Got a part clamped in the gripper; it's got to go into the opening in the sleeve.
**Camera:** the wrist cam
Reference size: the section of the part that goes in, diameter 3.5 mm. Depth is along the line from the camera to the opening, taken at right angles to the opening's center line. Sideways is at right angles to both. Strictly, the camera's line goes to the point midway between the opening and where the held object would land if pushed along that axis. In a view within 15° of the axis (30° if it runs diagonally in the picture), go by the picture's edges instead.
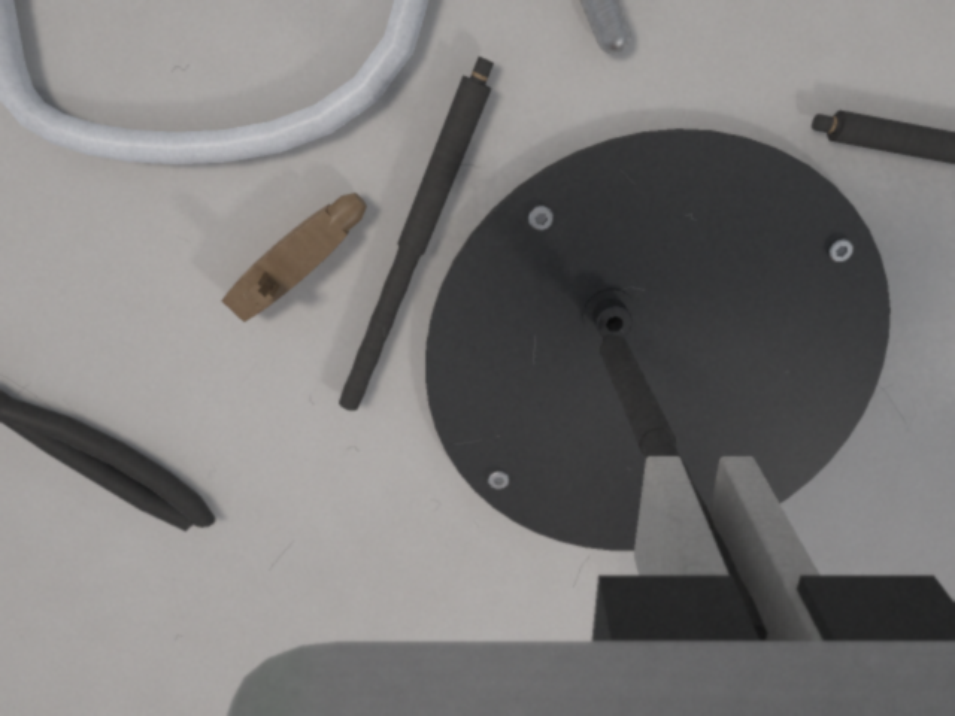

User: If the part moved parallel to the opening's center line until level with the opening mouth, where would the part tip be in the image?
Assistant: (607, 335)

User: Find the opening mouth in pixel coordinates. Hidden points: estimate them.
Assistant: (614, 324)

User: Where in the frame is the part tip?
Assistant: (610, 340)

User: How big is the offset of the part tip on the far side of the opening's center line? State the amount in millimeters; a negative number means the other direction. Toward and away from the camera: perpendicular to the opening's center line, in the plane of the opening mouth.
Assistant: +1.7

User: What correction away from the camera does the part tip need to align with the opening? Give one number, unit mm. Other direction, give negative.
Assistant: -1.7

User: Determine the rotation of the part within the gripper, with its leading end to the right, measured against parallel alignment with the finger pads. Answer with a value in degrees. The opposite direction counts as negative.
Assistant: -2

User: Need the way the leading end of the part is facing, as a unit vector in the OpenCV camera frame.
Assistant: [-0.03, -0.45, 0.89]

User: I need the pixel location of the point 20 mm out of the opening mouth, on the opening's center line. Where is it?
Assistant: (634, 363)

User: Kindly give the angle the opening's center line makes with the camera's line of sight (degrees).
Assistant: 27 degrees

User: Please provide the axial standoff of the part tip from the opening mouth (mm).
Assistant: 2.8 mm

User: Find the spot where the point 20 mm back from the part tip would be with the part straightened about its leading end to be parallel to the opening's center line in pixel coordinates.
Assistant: (630, 381)
